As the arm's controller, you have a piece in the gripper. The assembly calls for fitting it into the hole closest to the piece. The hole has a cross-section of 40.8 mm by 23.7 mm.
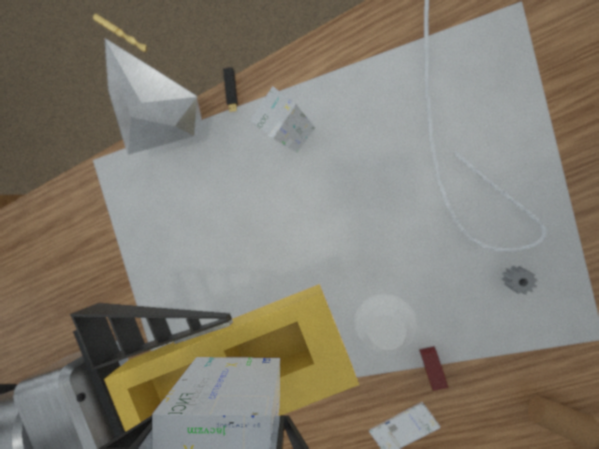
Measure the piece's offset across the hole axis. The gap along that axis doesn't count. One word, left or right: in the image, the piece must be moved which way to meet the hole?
right
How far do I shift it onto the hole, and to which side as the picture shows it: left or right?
10.9 mm to the right
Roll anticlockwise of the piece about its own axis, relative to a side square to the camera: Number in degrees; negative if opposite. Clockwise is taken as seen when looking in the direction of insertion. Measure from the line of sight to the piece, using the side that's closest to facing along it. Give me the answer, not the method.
21
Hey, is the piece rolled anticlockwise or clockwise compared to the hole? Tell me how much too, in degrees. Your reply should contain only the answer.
22° clockwise
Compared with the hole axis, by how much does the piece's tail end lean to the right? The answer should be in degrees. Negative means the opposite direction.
0
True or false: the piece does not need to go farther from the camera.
True
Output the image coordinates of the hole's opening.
(269, 357)
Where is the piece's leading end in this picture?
(238, 381)
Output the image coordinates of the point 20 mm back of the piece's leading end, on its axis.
(228, 405)
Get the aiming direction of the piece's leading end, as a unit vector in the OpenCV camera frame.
[0.01, -0.01, 1.00]
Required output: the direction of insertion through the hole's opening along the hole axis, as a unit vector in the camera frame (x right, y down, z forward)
[0.01, -0.01, 1.00]
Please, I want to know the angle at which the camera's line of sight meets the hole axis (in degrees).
23
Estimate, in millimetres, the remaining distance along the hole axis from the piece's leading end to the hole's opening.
13.4 mm
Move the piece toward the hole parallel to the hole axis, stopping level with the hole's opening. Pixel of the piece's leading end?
(243, 368)
